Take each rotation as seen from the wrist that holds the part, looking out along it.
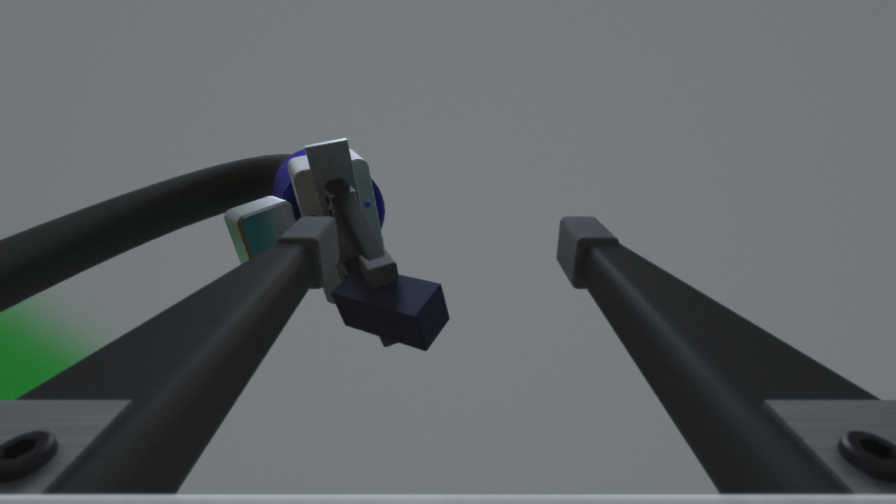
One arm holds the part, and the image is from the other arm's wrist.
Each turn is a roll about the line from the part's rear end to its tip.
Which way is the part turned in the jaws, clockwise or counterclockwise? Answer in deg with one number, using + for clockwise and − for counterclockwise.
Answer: +9.2
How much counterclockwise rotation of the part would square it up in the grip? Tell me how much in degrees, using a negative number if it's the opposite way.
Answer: +9.2
